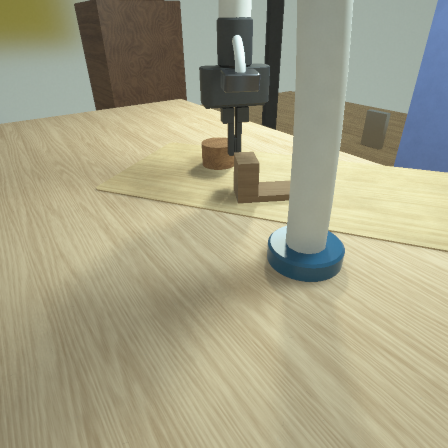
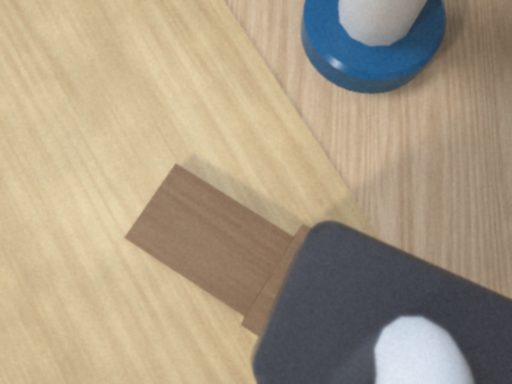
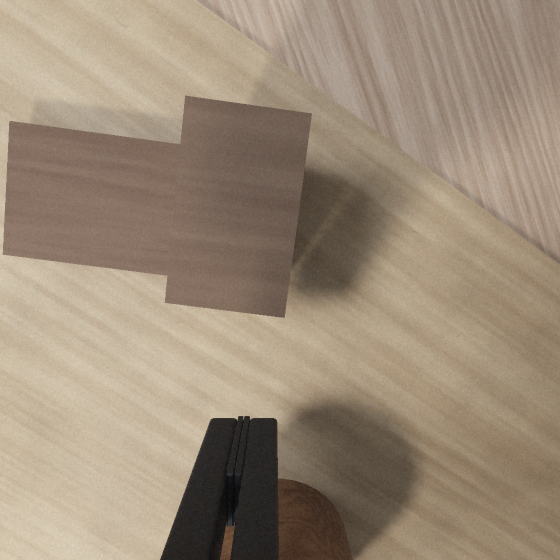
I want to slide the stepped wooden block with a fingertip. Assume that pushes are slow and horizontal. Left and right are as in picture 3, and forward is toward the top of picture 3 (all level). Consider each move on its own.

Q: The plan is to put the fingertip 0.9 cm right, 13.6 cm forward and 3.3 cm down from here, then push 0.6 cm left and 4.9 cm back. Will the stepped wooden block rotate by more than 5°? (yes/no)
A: yes

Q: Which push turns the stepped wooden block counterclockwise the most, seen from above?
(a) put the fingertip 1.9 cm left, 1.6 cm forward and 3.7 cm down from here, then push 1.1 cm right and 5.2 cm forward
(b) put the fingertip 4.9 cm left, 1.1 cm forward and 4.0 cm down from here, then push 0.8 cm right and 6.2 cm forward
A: (a)

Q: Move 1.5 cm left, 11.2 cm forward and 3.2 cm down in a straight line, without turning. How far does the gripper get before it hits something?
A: About 4.2 cm
